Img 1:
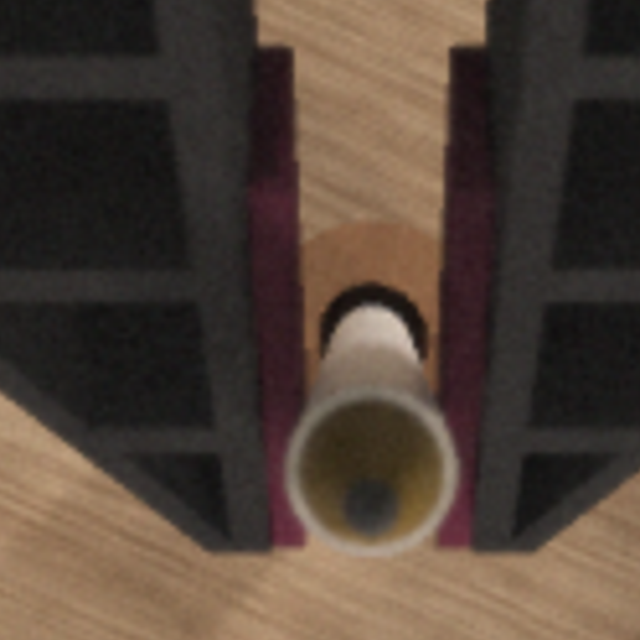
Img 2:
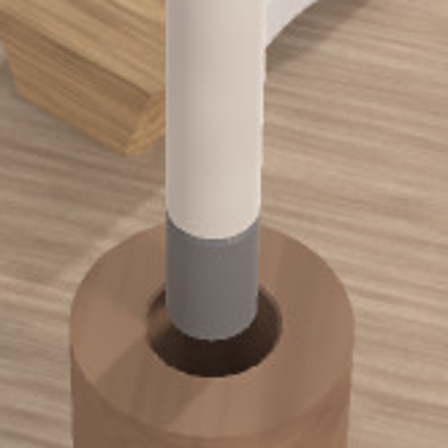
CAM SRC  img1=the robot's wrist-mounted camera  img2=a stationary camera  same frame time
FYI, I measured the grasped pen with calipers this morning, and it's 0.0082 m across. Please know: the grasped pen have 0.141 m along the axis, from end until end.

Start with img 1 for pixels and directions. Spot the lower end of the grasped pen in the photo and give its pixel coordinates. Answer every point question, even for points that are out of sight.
(371, 341)
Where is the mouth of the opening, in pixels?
(371, 340)
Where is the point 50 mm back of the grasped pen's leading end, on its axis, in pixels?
(371, 371)
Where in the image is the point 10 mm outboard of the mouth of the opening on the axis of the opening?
(372, 345)
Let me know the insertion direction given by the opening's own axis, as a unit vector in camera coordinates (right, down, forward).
[0.00, -0.15, 0.99]
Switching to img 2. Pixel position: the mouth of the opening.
(211, 322)
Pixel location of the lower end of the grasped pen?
(211, 312)
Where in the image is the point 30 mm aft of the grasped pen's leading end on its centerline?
(215, 71)
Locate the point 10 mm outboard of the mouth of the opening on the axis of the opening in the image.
(213, 247)
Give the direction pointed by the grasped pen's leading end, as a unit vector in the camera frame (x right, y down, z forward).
[0.00, 0.78, 0.63]
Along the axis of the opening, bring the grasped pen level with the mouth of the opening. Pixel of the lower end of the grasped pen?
(211, 323)
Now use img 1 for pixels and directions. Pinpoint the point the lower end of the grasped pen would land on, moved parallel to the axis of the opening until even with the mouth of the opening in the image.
(371, 341)
